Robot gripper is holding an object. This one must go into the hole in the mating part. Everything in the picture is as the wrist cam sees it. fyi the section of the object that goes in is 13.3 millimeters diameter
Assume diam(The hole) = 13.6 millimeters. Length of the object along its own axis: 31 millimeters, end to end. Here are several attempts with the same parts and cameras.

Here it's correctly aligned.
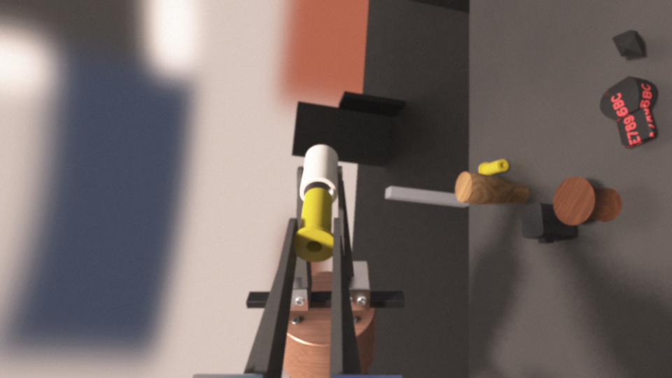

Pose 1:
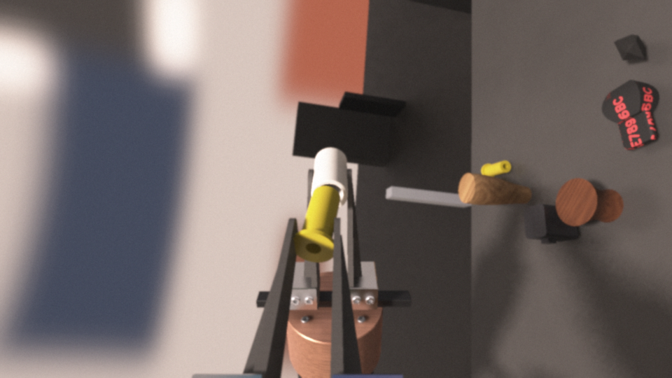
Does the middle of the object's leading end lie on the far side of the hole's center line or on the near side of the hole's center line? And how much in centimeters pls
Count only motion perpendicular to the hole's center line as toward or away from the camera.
Near side, 0.52 cm

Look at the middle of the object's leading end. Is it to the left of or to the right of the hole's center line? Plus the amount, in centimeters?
Left, 0.15 cm

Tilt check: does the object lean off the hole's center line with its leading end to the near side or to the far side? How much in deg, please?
Near side, 6°

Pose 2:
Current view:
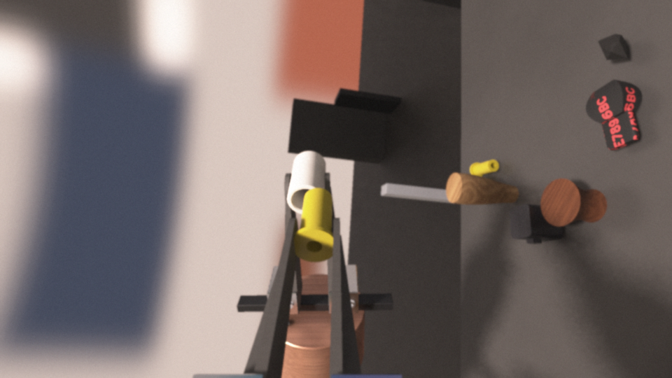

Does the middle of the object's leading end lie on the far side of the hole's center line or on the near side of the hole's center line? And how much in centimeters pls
Near side, 0.50 cm

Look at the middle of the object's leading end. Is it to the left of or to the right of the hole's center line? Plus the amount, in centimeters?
Right, 0.59 cm

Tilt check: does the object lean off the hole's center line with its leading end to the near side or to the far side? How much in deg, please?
Far side, 1°

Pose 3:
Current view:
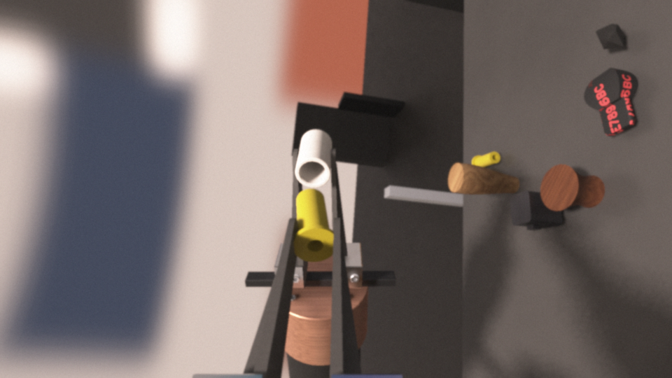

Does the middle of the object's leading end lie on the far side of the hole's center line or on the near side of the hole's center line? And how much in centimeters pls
Far side, 0.26 cm

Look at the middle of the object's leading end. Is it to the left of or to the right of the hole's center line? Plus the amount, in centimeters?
Right, 0.04 cm

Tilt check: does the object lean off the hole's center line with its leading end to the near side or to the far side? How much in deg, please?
Far side, 2°

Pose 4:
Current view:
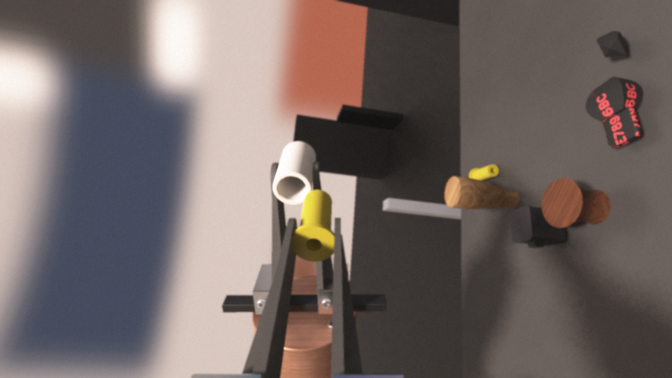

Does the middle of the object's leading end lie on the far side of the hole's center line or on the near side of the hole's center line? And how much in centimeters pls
Far side, 0.40 cm

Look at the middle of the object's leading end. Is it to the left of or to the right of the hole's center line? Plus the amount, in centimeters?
Right, 1.29 cm

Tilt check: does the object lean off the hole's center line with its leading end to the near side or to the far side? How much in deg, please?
Far side, 2°

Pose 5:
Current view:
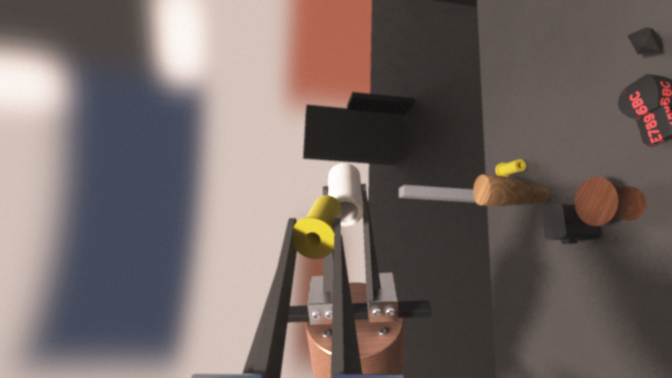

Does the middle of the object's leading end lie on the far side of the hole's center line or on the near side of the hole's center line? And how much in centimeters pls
Near side, 0.65 cm

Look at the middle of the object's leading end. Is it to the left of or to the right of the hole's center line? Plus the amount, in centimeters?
Left, 0.86 cm

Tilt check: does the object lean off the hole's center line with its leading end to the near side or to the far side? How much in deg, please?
Far side, 15°

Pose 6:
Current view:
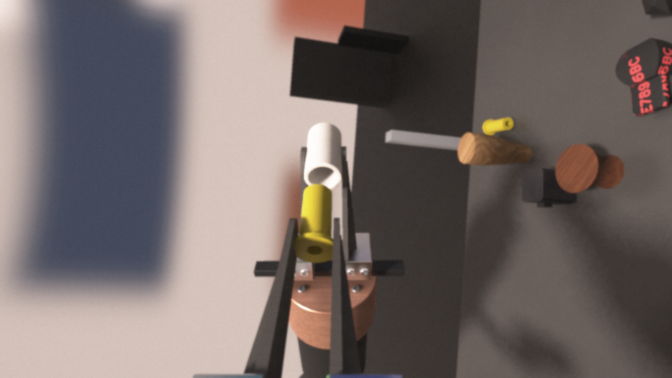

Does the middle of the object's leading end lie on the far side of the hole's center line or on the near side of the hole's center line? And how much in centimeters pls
Far side, 0.18 cm

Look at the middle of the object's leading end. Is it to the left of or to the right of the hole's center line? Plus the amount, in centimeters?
Left, 0.20 cm

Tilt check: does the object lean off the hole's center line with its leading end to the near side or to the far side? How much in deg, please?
0°

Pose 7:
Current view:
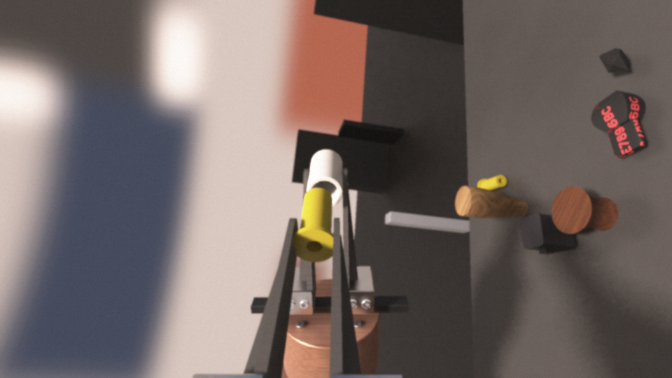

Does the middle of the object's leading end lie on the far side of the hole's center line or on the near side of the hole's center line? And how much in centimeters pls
Near side, 0.26 cm

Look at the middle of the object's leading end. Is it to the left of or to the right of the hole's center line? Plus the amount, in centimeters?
Left, 0.28 cm

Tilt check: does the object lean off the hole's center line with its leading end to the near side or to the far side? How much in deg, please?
Near side, 5°
